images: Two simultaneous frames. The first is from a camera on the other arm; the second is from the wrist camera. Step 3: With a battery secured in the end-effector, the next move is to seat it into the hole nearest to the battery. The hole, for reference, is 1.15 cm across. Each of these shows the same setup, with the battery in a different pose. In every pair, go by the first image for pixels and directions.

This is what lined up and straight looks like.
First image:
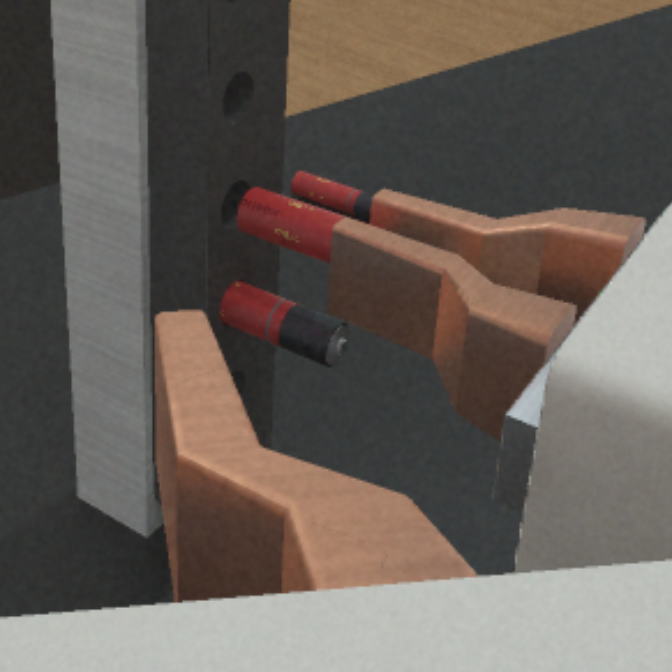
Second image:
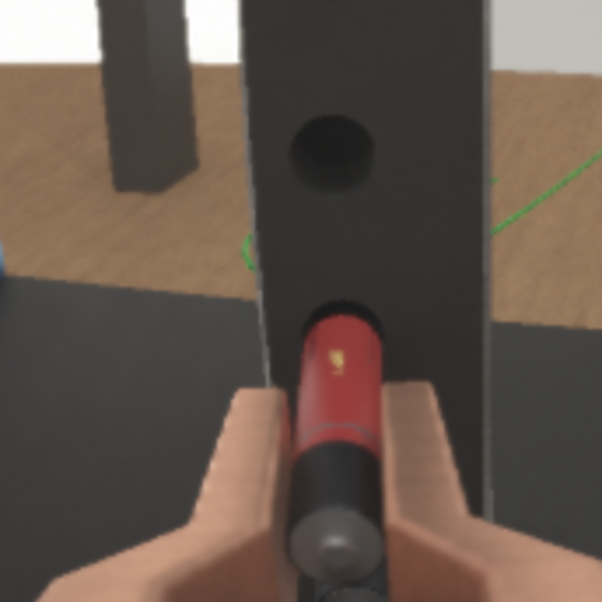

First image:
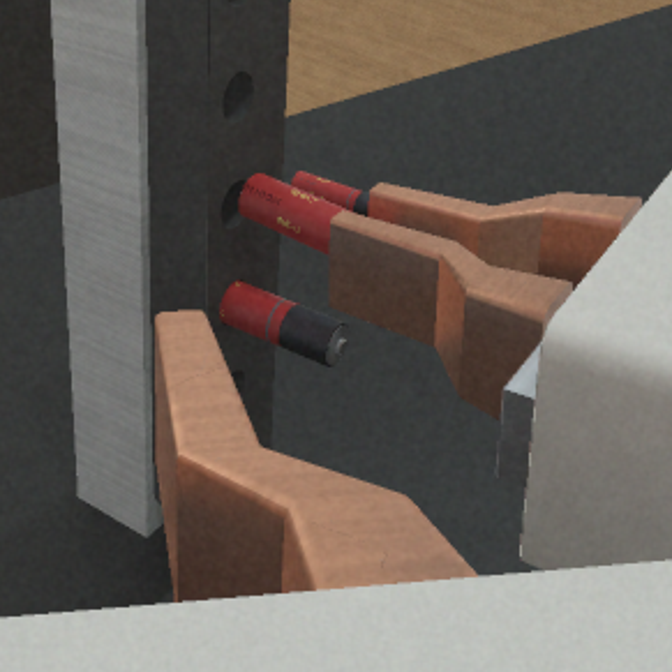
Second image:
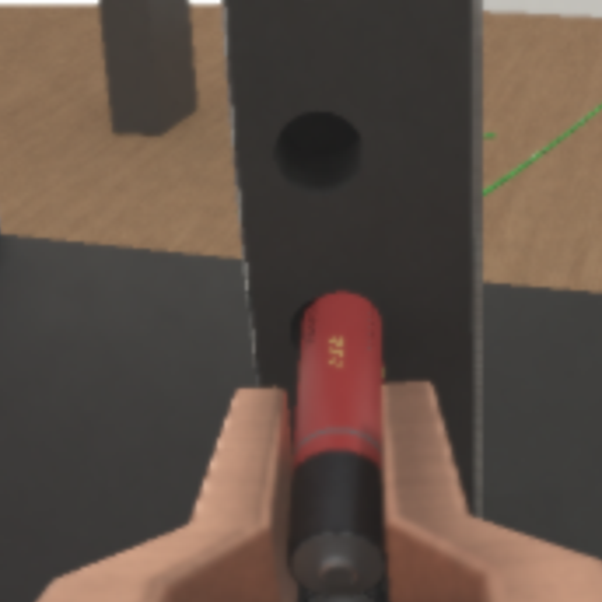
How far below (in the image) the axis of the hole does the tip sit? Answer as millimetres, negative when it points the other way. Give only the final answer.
-3.3
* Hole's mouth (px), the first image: (235, 204)
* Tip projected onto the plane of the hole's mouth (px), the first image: (240, 190)

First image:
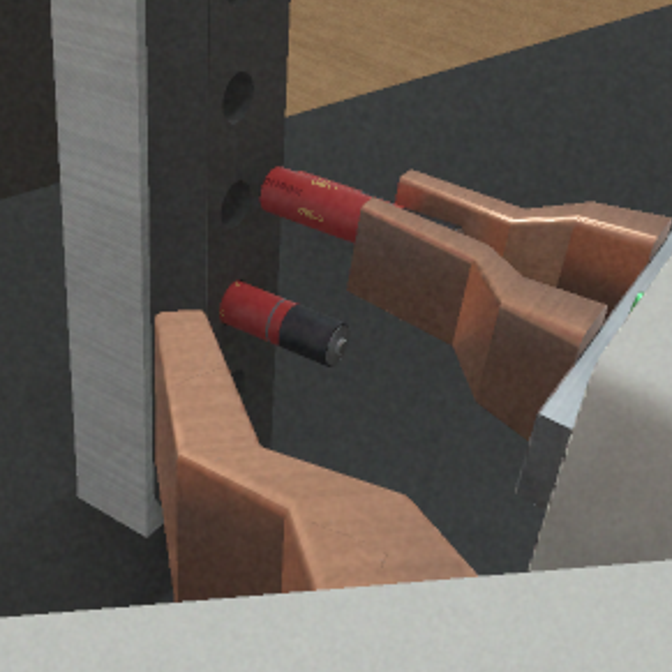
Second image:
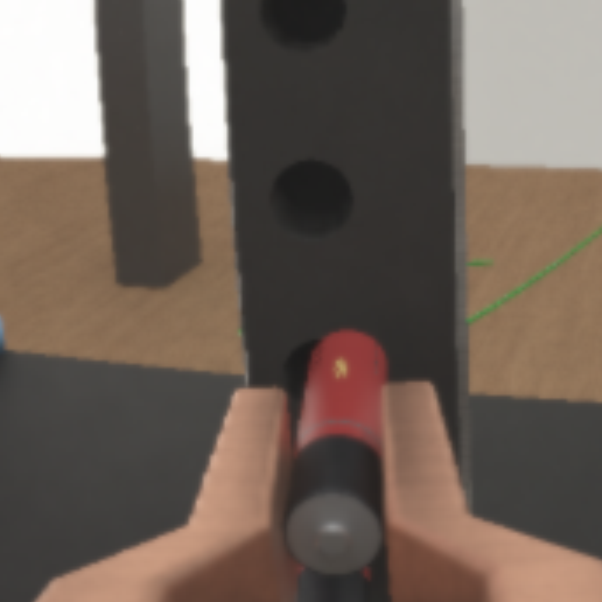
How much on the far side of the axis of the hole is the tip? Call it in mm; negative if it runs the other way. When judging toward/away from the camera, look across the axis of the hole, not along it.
1.3
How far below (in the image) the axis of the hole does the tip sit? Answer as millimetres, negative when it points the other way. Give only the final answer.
-6.0
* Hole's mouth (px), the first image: (235, 204)
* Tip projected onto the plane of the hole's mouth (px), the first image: (247, 180)
